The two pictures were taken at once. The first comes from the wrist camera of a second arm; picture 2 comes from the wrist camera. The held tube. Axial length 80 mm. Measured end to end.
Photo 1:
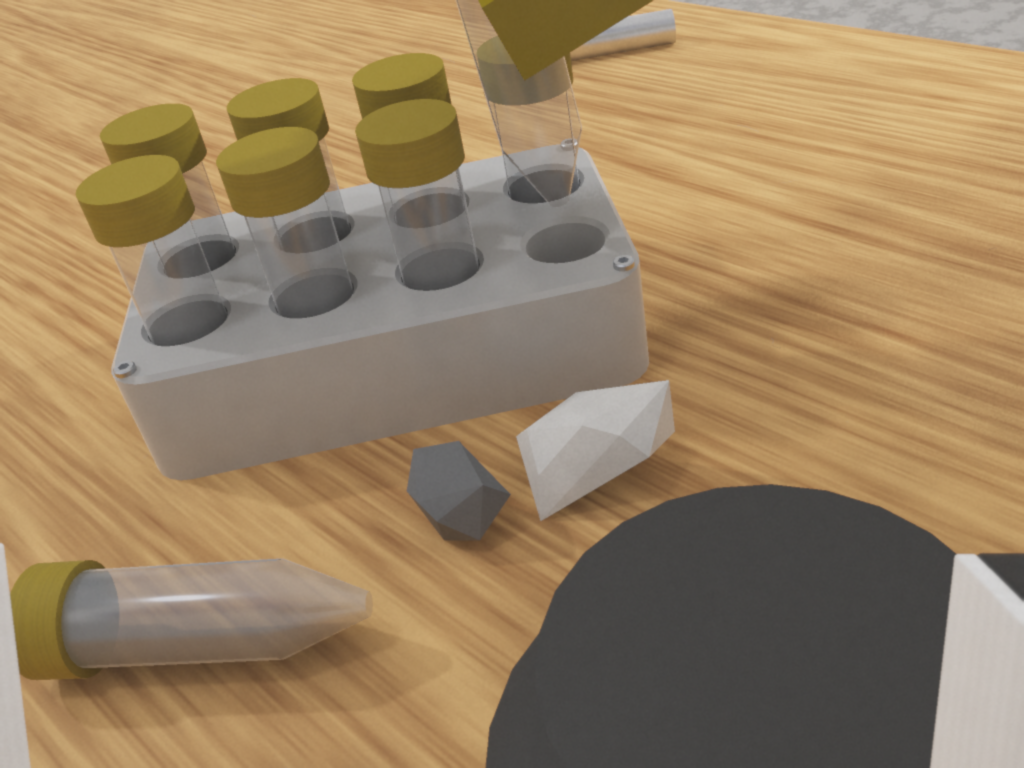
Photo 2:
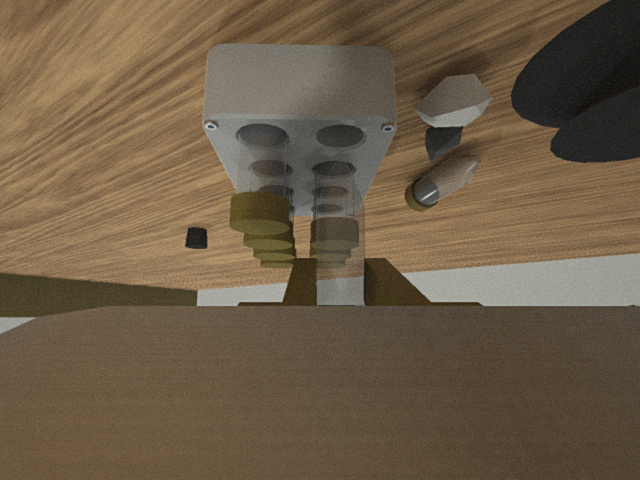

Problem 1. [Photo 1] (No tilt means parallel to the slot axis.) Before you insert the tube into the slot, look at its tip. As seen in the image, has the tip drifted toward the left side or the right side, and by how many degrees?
The right side, 7 degrees
